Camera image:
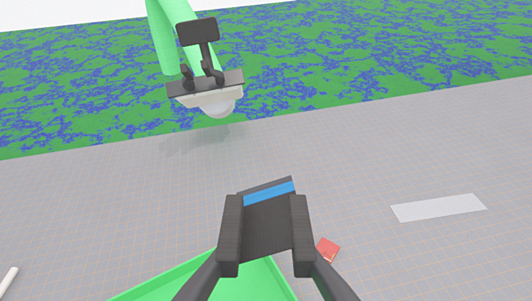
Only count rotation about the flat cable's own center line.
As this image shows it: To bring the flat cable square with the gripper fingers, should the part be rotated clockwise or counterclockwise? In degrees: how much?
clockwise, 19°
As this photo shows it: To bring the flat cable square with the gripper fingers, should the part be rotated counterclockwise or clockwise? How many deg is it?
clockwise, 19°
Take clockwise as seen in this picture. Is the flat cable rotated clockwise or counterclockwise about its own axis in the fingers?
counterclockwise
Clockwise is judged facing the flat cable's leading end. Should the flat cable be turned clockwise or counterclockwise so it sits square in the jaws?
counterclockwise
